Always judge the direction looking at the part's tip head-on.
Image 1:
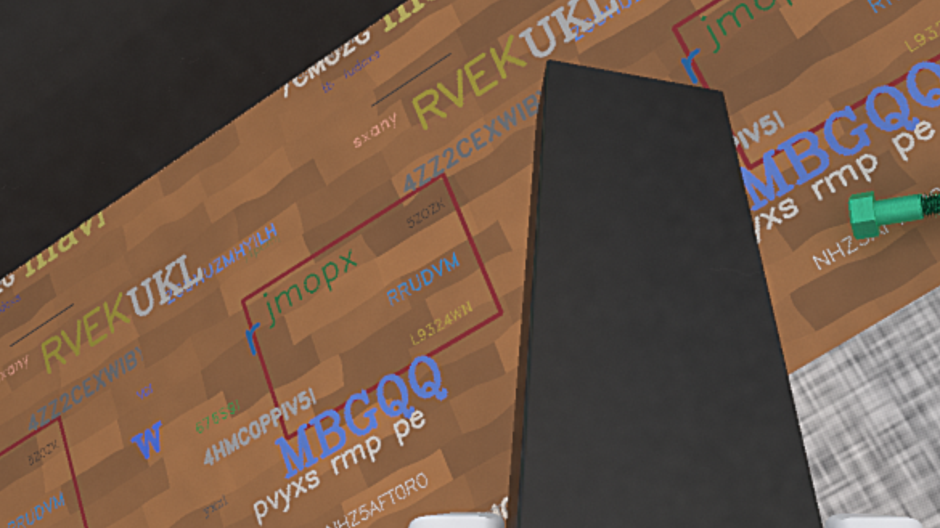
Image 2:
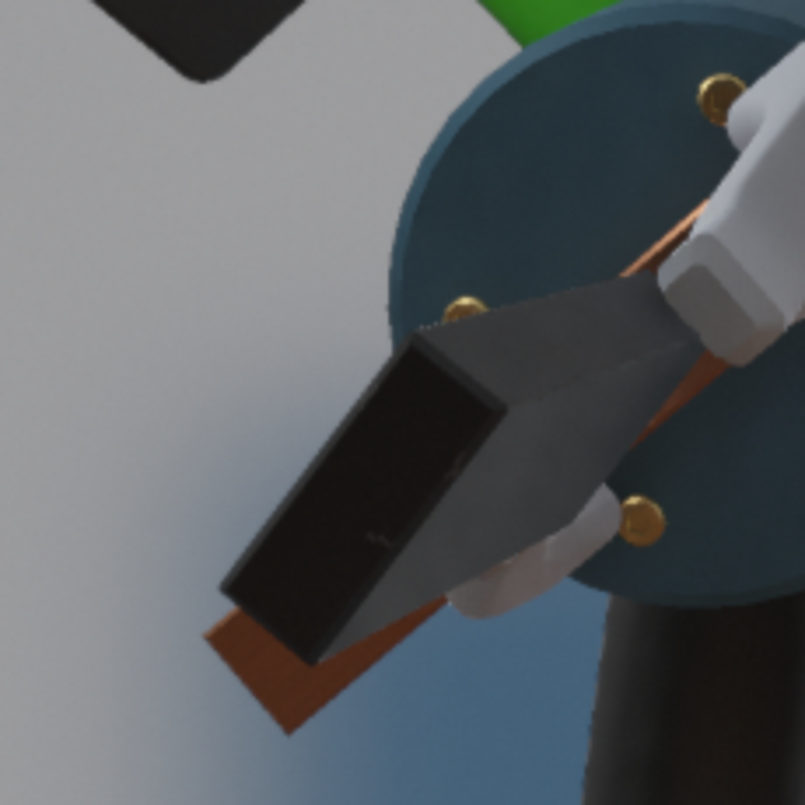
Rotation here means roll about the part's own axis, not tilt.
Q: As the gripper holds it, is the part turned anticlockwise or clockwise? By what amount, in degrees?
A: Anticlockwise, 12°
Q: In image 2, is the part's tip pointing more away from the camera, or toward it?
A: Toward
